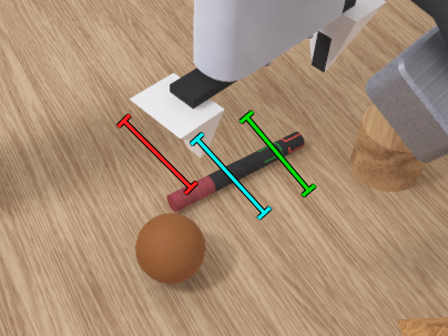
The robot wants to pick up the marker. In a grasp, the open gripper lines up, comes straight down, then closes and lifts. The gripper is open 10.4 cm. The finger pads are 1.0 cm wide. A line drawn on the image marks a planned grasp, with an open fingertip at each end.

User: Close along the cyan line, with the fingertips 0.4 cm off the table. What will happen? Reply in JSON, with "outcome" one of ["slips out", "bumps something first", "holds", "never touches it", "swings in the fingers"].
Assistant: {"outcome": "holds"}
